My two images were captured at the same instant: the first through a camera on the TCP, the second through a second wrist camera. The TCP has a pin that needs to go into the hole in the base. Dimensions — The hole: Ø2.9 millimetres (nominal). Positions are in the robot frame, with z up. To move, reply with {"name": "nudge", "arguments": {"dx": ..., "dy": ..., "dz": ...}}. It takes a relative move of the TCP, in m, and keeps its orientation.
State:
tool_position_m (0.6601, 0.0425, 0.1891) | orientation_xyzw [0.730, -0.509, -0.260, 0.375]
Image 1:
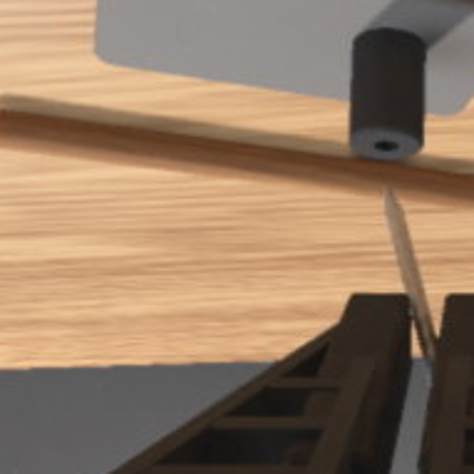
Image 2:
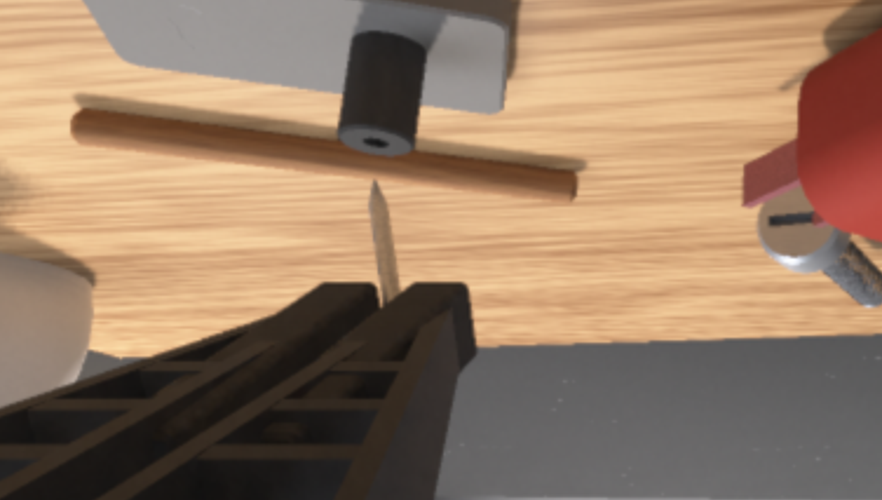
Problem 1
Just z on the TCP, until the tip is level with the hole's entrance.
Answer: {"name": "nudge", "arguments": {"dx": 0.0000, "dy": 0.0000, "dz": -0.0045}}
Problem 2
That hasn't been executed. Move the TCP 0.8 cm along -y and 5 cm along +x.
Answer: {"name": "nudge", "arguments": {"dx": 0.0500, "dy": -0.0080, "dz": 0.0000}}
